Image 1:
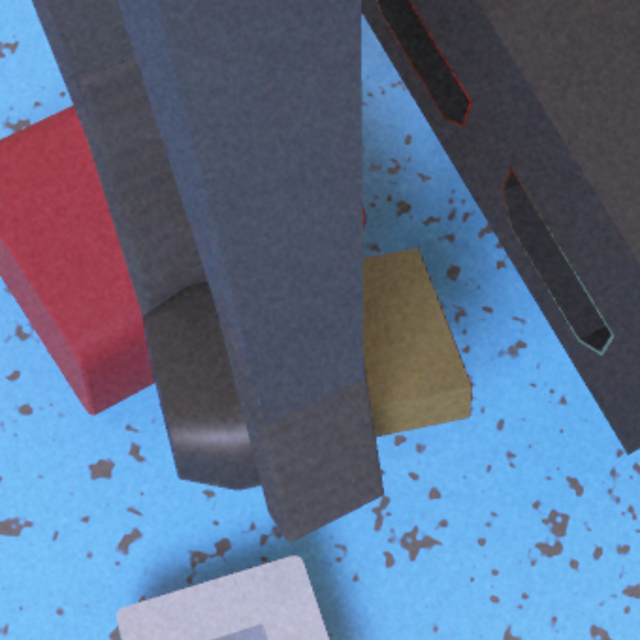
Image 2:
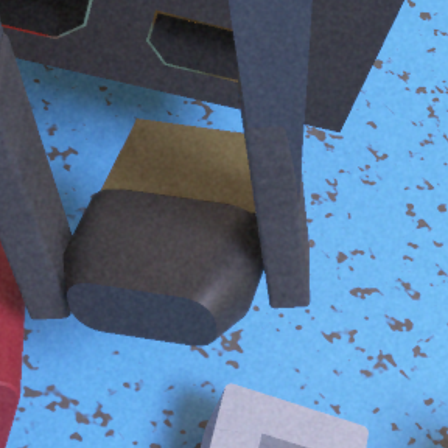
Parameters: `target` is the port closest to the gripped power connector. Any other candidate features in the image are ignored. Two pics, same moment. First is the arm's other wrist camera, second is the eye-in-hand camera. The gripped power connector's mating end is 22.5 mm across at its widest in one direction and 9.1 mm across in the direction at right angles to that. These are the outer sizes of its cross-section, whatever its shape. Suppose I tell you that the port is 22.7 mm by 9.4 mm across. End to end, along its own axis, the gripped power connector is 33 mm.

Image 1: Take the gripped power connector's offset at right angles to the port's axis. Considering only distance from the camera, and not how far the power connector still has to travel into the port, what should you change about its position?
Move it closer to the camera

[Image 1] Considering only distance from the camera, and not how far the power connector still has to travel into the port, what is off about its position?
It is too far from the camera

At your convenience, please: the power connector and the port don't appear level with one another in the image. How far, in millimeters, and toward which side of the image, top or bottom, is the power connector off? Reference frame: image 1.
Toward the bottom, 2.2 mm

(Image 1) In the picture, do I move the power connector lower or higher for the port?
Move it higher in the picture.

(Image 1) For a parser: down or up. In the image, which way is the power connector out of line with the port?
down

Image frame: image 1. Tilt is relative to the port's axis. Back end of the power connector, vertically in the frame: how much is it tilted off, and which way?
14°, up

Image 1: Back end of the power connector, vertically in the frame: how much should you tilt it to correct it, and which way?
14°, down

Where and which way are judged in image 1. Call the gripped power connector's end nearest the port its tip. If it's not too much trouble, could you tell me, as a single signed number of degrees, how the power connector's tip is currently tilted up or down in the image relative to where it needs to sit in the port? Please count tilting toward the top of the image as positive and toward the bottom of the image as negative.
-14°

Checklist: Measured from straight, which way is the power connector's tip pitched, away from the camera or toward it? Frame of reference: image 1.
The tip is pitched 5° toward the camera.

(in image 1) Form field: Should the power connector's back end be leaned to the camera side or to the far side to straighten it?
The back end should be leaned 5° to the camera side.
